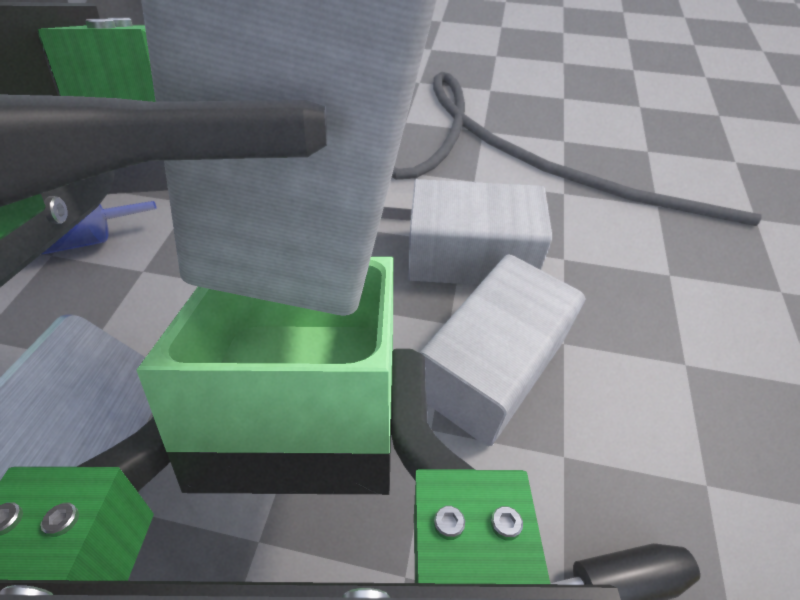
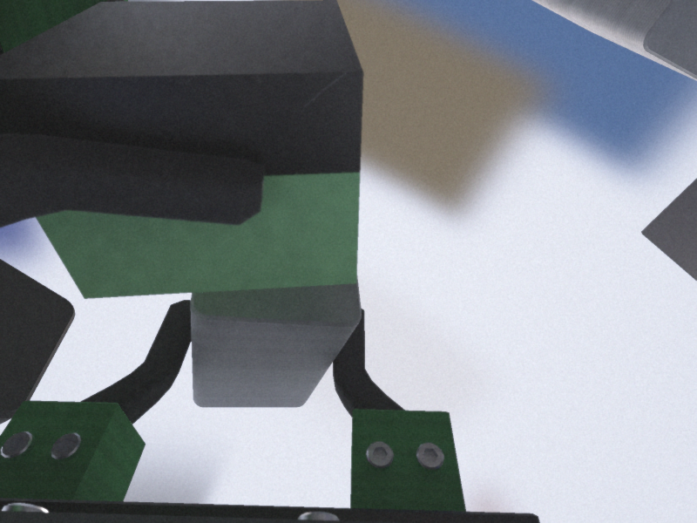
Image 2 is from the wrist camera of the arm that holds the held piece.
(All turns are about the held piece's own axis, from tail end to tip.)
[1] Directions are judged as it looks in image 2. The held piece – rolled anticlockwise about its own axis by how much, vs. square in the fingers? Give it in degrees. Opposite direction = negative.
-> 6
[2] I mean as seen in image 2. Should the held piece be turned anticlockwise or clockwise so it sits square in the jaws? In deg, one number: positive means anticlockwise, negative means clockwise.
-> -6
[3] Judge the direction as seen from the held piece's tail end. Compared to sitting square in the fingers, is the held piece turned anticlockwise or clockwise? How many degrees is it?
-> clockwise, 6°
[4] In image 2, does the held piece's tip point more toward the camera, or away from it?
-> toward
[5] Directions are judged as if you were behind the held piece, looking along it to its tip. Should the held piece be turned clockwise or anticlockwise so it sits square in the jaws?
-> anticlockwise
